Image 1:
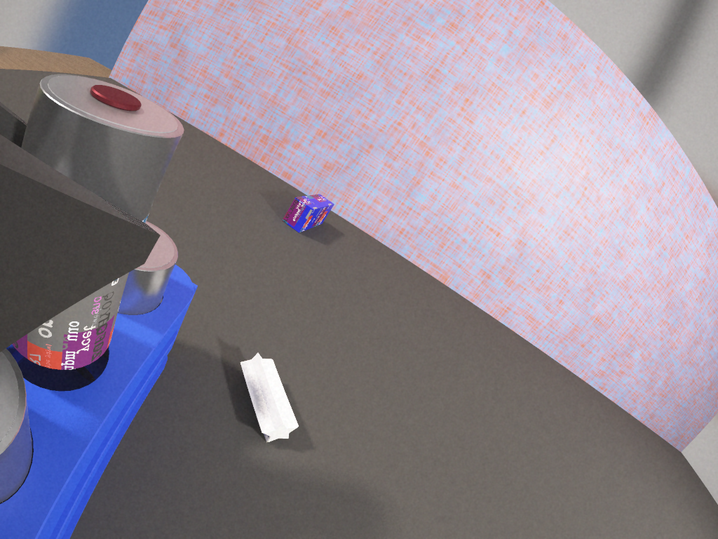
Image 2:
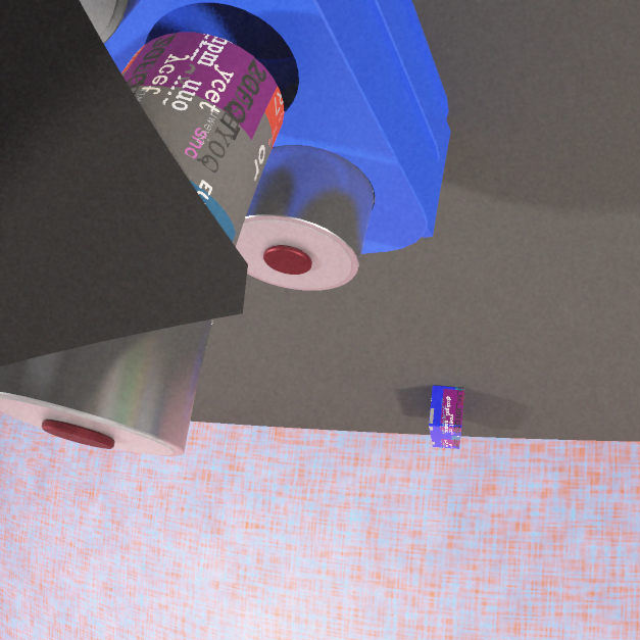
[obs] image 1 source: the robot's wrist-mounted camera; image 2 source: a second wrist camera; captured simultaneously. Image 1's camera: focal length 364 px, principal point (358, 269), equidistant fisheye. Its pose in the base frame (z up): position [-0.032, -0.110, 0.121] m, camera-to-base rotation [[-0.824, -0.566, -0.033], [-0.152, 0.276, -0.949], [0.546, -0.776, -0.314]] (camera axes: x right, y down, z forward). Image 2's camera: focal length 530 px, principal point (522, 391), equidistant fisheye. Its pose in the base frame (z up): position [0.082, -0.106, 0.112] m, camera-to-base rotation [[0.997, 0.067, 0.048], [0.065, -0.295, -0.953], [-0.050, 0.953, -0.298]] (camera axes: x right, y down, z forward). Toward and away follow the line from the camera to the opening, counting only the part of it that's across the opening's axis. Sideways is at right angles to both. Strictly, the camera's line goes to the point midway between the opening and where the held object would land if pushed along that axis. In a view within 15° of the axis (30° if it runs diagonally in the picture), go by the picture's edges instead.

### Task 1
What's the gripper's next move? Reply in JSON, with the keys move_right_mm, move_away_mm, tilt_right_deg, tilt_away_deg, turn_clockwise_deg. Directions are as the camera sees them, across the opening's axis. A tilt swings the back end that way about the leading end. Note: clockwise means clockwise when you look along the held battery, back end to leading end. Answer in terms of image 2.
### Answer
{"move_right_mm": -0.1, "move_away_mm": 0.2, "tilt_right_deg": 0, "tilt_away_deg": 0, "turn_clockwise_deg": 0}
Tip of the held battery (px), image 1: (58, 322)
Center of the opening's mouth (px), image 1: (56, 342)
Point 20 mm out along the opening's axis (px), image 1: (62, 289)
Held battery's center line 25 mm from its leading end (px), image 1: (69, 247)
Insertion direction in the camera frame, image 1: [-0.55, 0.78, 0.31]
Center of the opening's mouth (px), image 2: (218, 71)
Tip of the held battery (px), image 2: (202, 100)
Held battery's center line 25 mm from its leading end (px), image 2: (148, 208)
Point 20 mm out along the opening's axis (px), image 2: (177, 147)
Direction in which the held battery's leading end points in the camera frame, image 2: [0.05, -0.95, 0.30]
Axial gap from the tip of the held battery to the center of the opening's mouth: 8.2 mm
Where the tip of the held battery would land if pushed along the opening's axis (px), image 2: (219, 71)
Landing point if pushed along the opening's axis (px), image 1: (56, 342)
